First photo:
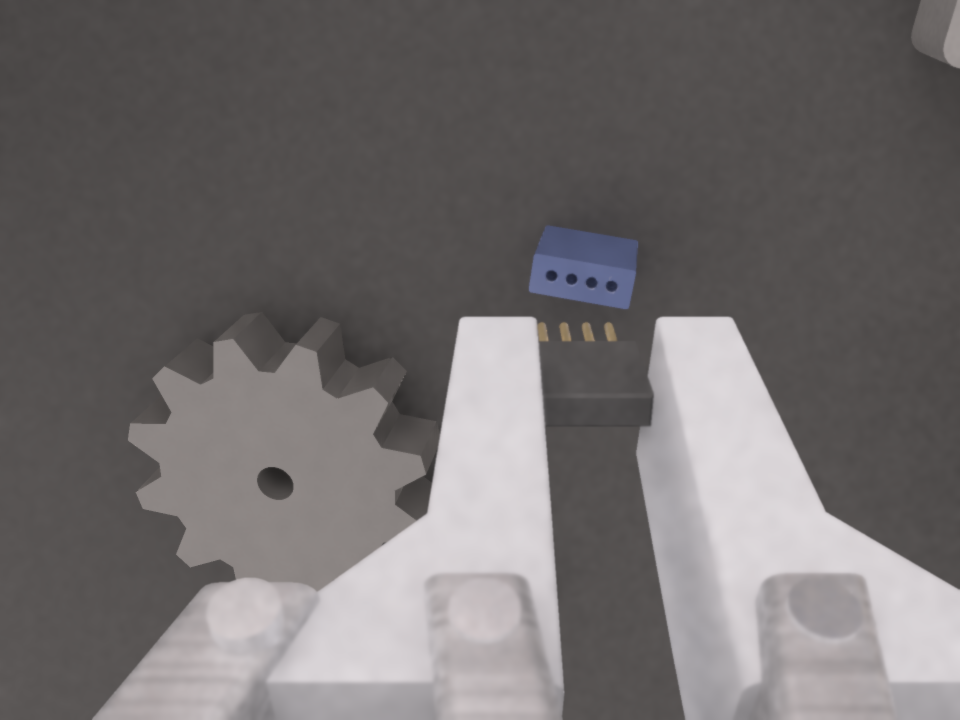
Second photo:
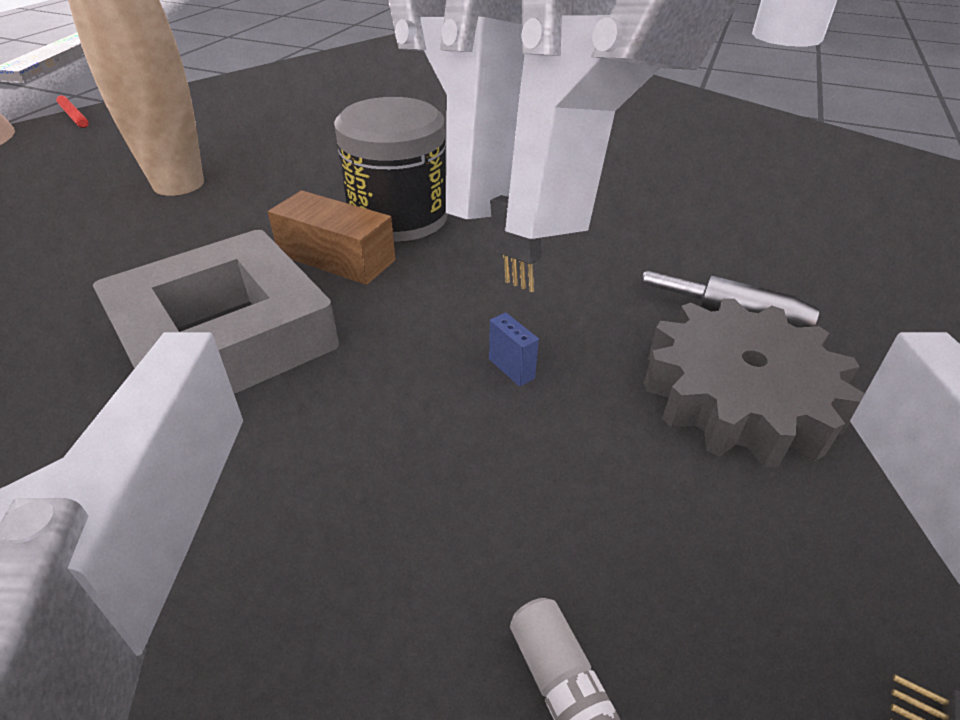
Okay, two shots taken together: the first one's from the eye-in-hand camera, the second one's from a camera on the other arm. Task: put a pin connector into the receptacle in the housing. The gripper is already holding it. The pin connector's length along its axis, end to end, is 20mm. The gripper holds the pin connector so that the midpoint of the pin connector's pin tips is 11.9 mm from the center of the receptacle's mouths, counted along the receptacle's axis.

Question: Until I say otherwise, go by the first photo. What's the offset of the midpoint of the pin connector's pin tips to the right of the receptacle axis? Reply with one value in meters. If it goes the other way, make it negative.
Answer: +0.0004

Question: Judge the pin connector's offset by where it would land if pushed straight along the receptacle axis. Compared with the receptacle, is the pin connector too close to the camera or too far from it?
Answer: Too far

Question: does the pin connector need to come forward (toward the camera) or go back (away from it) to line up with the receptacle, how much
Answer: forward, 1.2 mm

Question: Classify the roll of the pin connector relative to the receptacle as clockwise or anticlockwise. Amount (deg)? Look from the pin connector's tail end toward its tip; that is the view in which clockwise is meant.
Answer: 7° anticlockwise

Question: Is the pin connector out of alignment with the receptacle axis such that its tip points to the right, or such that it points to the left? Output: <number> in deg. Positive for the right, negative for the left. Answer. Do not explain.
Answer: -10

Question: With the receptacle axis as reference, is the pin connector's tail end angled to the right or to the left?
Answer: right
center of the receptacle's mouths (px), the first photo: [581, 281]
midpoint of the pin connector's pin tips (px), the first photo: [575, 326]
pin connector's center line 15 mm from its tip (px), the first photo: [588, 386]
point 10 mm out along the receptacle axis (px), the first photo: [574, 310]
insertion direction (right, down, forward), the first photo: [0.17, -0.40, 0.90]
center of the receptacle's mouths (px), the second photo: [514, 329]
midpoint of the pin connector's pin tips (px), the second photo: [519, 286]
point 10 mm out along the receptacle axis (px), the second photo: [516, 295]
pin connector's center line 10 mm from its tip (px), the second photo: [516, 246]
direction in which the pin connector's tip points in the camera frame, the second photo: [0.09, 0.82, 0.56]
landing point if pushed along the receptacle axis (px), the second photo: [516, 326]
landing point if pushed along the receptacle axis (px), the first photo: [582, 291]

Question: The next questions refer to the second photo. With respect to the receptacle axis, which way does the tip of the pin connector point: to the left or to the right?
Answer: right
